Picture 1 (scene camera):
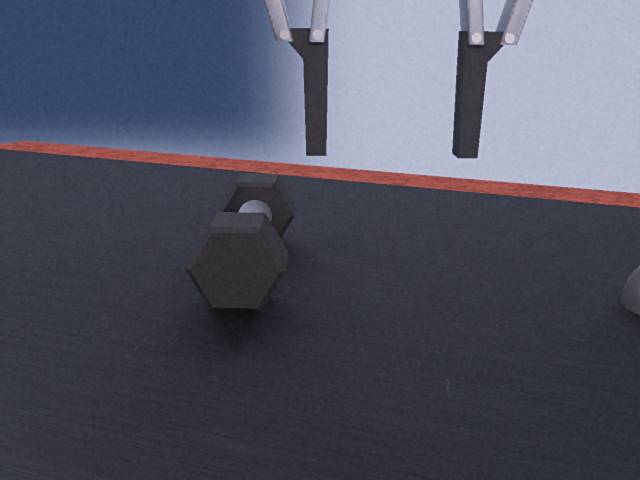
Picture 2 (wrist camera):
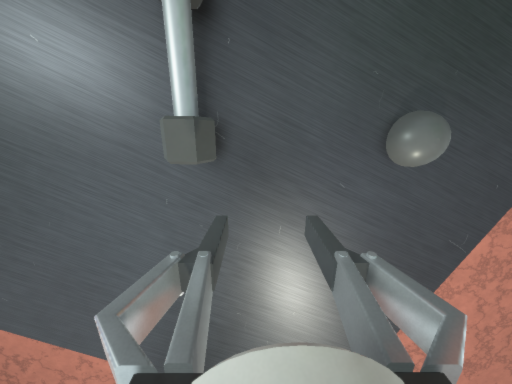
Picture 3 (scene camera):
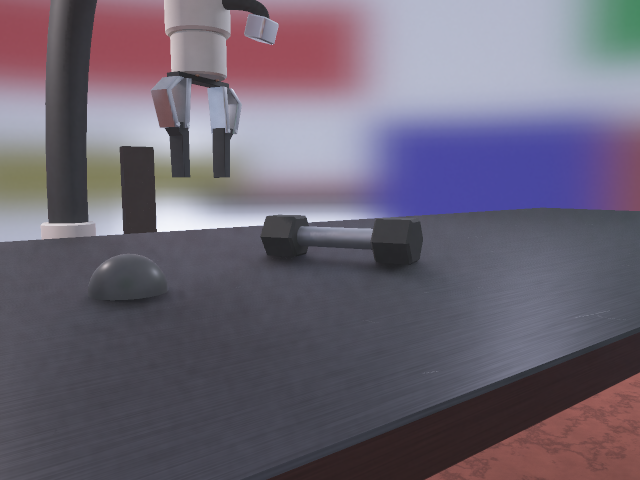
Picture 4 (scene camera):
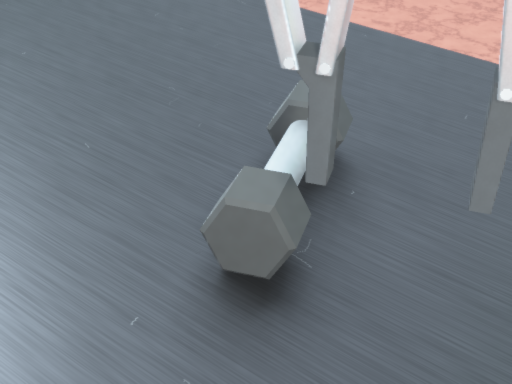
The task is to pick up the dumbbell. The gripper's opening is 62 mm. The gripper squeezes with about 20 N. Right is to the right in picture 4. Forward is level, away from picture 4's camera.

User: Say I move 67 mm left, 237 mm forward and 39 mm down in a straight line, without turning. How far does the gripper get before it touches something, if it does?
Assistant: All the way
